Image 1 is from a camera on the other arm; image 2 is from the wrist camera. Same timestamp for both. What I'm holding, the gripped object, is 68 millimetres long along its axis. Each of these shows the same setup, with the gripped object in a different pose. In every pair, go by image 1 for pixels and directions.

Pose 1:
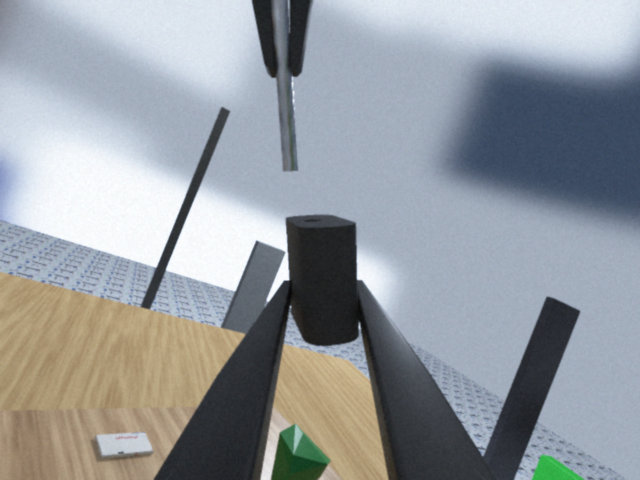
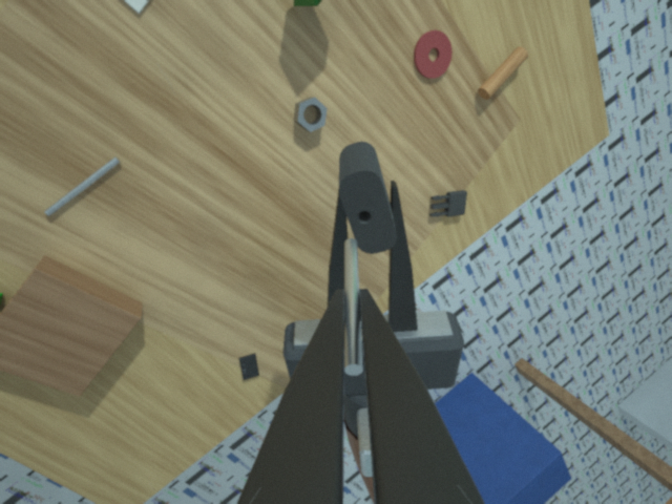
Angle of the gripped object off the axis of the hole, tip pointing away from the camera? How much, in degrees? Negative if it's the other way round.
3
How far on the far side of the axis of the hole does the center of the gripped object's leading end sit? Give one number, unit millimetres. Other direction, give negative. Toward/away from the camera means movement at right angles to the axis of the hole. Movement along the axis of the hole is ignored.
-2
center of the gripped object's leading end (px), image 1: [290, 171]
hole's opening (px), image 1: [311, 220]
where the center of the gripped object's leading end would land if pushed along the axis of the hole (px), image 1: [293, 222]
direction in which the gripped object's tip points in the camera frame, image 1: [0.05, 0.98, 0.22]

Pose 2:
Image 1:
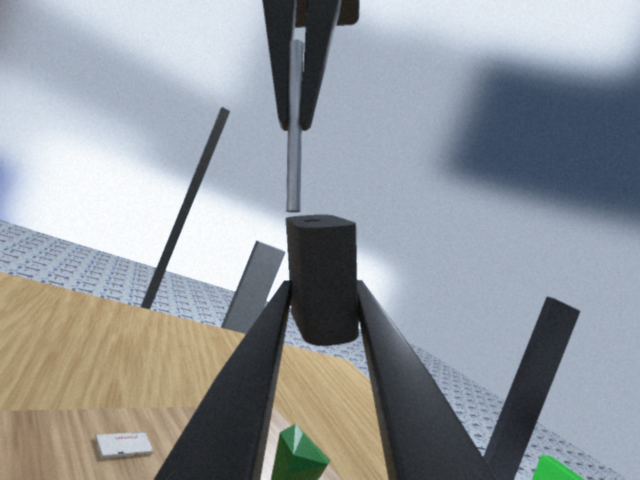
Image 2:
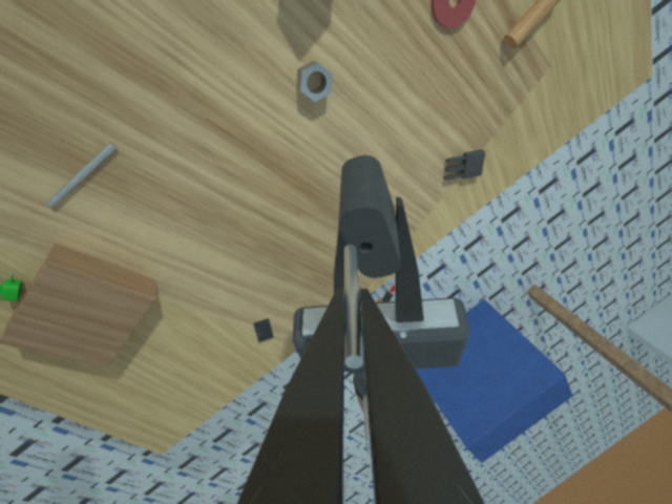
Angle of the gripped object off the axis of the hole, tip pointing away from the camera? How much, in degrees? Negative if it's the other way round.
-14
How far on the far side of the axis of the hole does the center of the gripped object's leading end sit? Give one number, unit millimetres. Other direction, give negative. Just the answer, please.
3
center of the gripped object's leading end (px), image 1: [293, 211]
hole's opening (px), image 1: [311, 220]
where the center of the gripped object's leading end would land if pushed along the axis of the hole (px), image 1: [293, 220]
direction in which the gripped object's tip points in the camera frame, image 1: [-0.01, 1.00, -0.09]
